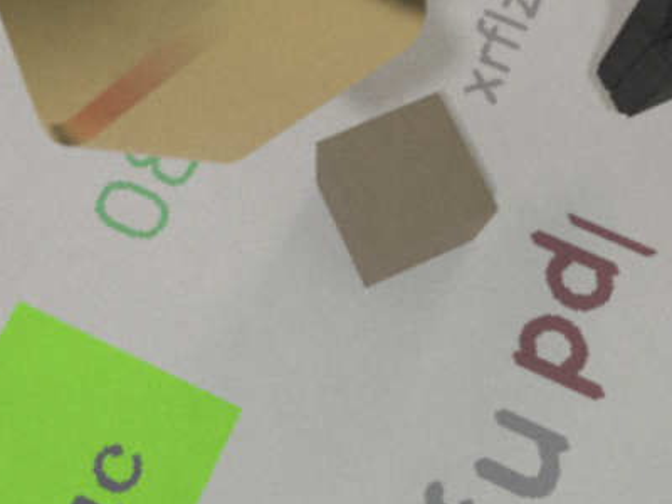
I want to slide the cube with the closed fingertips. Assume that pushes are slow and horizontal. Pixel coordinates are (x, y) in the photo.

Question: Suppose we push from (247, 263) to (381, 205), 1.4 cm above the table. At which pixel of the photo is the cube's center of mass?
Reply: (399, 195)

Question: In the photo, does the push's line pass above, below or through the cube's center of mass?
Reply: Through it

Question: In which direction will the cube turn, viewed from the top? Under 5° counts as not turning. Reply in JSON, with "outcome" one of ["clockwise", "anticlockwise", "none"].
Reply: {"outcome": "none"}
